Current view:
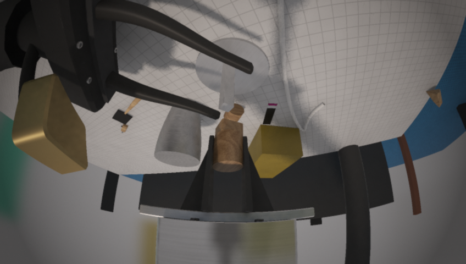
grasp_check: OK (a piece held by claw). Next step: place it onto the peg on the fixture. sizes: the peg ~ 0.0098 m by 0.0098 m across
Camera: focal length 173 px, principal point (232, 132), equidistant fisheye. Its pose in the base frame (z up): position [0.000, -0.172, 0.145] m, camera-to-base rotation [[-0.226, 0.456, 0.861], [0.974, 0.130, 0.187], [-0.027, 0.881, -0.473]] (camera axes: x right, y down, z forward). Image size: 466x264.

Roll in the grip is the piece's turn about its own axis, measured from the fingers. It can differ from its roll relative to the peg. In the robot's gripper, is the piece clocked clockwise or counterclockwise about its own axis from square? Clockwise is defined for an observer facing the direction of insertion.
Clockwise
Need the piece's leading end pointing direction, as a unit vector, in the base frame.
[0.04, 0.00, -1.00]
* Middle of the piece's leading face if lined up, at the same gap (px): (224, 129)
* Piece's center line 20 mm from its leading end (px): (228, 151)
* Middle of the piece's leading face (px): (228, 126)
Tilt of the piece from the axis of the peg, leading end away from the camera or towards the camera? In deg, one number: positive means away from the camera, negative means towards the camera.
2
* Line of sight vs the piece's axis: 57°
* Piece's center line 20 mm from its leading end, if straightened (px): (227, 151)
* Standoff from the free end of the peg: 20 mm
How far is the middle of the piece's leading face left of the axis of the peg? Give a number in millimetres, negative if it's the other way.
-3
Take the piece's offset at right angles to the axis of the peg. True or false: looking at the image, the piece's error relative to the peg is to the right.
True
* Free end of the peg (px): (226, 107)
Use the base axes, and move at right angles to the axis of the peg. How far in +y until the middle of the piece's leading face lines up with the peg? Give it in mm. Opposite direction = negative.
-2
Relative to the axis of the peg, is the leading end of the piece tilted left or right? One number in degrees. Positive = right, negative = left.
0
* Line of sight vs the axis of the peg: 54°
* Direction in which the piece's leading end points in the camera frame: [0.02, -0.86, 0.51]
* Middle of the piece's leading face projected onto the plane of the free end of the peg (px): (229, 103)
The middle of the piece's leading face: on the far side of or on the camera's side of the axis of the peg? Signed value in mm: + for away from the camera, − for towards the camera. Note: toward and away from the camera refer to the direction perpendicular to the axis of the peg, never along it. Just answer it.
-5
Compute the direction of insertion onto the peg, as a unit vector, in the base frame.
[0.00, 0.00, -1.00]
